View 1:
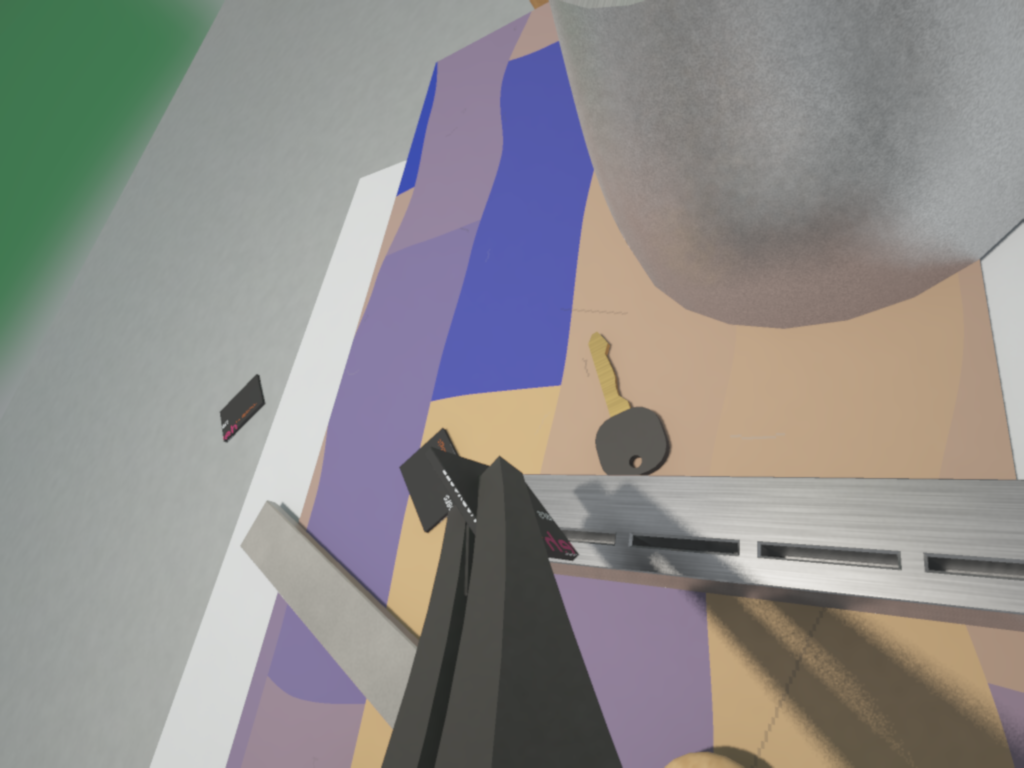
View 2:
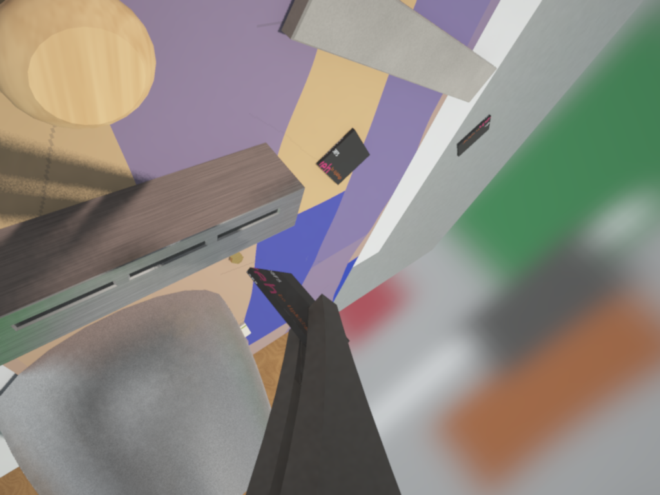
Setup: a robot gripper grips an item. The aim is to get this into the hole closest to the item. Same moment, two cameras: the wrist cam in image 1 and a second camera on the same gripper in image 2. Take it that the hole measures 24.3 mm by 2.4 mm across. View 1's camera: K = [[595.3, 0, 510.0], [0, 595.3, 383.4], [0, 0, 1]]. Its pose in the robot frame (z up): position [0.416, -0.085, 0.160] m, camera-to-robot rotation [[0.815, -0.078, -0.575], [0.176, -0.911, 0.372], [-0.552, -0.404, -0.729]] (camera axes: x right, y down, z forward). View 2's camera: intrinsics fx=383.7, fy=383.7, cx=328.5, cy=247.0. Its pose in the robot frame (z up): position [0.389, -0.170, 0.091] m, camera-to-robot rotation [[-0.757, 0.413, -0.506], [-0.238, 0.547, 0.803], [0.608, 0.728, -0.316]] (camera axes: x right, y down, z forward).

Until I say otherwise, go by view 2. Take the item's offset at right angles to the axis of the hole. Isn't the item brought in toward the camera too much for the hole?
Yes
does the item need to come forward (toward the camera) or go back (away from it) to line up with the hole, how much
back, 2 mm
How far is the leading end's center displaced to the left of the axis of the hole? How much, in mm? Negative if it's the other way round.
4
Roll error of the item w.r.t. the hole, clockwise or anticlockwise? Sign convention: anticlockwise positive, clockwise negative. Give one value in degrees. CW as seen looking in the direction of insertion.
-44
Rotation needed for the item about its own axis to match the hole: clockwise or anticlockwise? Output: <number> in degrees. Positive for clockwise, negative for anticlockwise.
-44
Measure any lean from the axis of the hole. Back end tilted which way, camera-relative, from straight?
Toward the camera.
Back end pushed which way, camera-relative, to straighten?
Away from the camera.
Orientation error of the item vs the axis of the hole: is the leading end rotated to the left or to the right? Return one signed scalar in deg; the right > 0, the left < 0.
-3
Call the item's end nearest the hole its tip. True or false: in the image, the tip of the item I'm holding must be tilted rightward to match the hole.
True
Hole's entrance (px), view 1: [569, 534]
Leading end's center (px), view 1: [546, 516]
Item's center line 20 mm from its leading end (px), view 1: [493, 503]
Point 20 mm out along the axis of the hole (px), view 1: [527, 515]
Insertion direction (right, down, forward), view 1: [0.55, 0.40, 0.73]
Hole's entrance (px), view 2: [250, 223]
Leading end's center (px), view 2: [270, 272]
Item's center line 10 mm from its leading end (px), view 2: [288, 293]
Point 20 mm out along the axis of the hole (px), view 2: [282, 266]
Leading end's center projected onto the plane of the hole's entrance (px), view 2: [238, 229]
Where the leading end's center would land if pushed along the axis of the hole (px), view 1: [586, 535]
